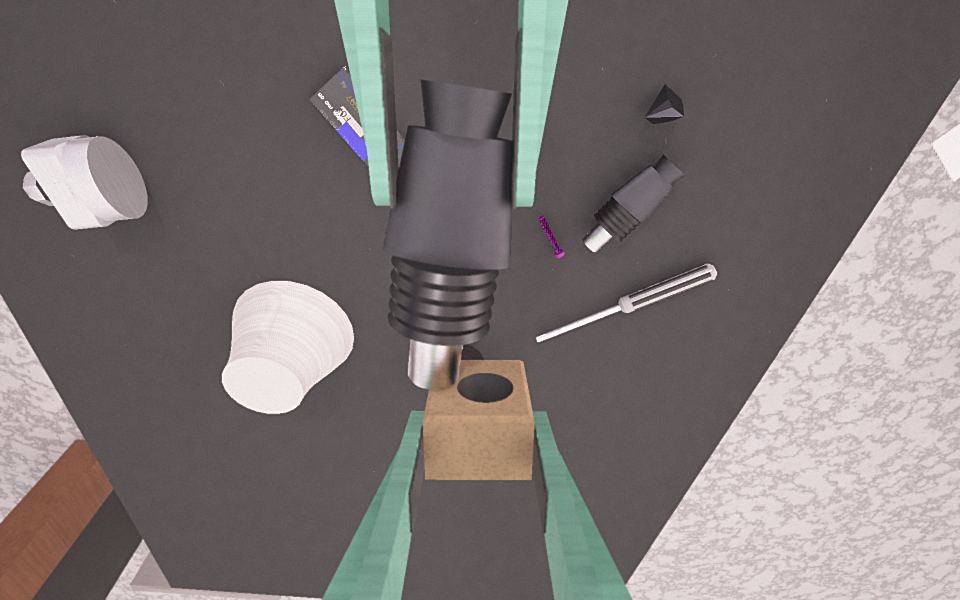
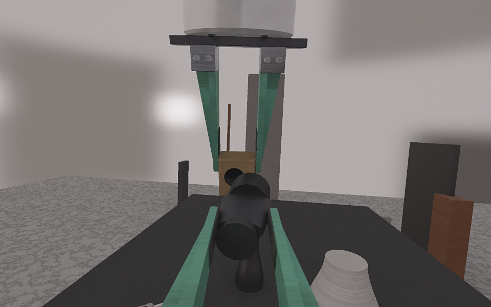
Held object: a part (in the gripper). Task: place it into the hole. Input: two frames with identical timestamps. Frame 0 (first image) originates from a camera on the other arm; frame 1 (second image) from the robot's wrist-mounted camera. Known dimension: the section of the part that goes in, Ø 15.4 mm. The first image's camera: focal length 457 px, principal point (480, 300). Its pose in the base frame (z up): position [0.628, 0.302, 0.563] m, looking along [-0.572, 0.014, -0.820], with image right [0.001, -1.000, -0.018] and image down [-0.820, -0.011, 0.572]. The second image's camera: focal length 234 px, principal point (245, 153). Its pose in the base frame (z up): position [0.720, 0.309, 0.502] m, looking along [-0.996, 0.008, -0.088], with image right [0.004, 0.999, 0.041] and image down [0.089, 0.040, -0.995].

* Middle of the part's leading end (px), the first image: (432, 375)
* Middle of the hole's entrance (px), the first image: (485, 386)
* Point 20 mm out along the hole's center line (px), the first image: (485, 326)
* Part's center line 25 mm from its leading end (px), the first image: (441, 301)
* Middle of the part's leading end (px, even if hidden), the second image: (253, 181)
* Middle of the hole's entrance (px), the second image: (234, 177)
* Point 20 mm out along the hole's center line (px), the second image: (233, 188)
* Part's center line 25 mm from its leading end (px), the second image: (249, 194)
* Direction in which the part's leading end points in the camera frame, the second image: [0.14, -0.26, 0.96]
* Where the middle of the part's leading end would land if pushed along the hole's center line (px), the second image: (253, 179)
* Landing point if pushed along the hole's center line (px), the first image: (433, 383)
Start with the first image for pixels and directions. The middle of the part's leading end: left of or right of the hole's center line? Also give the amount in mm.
Left, 15.9 mm
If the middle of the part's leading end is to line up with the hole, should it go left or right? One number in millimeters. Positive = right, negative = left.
15.9
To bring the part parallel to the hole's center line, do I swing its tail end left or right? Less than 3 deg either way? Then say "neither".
Left
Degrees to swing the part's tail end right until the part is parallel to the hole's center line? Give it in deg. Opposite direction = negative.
-8
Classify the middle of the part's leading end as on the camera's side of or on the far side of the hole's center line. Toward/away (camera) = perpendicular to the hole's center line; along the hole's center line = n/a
Far side
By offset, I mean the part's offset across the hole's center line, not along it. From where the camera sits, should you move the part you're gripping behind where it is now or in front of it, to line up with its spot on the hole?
In front
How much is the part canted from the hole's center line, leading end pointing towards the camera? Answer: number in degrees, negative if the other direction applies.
-4
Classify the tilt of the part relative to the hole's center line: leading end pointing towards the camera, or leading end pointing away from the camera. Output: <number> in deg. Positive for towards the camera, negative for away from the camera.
-4
